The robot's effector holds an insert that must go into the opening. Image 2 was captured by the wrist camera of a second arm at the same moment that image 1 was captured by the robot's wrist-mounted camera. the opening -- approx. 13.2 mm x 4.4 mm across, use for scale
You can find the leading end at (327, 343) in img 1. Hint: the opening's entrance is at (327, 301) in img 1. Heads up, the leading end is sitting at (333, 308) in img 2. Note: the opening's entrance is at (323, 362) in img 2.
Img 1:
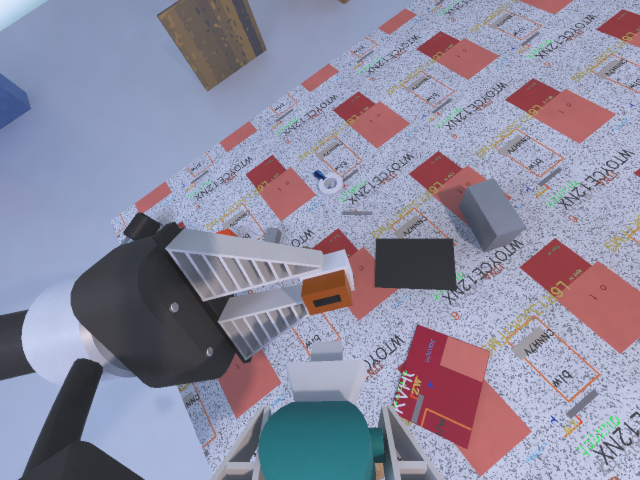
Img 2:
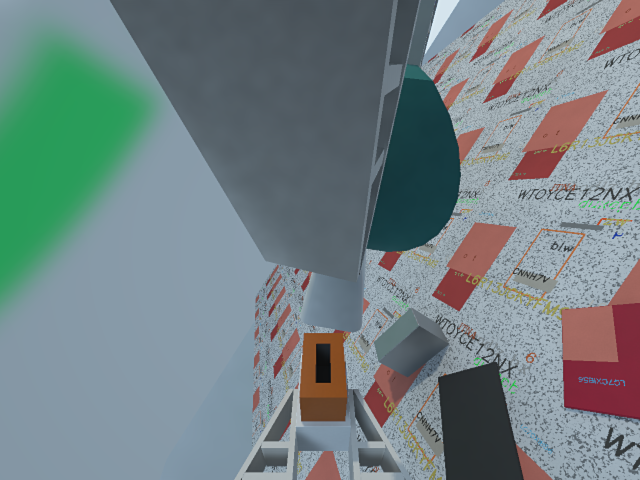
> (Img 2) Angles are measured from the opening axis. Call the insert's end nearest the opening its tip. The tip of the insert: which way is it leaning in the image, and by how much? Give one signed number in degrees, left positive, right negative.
4°

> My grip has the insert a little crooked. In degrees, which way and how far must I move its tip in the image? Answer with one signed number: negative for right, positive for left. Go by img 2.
-4°

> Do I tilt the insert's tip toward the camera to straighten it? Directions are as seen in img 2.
Yes.

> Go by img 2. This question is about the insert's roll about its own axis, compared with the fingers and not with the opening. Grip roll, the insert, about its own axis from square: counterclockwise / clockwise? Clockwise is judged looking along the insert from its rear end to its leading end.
counterclockwise

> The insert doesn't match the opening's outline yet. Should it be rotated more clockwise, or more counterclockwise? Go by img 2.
It should be rotated more counterclockwise.

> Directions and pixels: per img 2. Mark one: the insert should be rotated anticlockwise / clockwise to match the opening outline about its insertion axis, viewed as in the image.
anticlockwise

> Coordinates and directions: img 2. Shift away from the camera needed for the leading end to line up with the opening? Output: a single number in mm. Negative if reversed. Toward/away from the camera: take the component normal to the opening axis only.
0

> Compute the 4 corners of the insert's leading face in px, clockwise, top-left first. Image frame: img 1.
(313, 341), (341, 340), (342, 345), (314, 346)

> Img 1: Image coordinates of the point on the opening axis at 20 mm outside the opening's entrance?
(326, 333)

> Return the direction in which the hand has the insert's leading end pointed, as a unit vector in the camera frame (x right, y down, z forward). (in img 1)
[0.06, -0.60, 0.80]

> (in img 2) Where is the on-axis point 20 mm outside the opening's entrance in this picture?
(323, 314)

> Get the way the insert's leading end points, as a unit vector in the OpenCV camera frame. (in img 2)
[-0.08, 0.78, 0.62]

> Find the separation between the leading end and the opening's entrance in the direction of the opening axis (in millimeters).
23 mm

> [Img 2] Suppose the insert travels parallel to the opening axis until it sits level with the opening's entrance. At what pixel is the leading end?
(331, 363)

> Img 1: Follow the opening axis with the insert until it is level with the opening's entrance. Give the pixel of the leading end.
(327, 305)
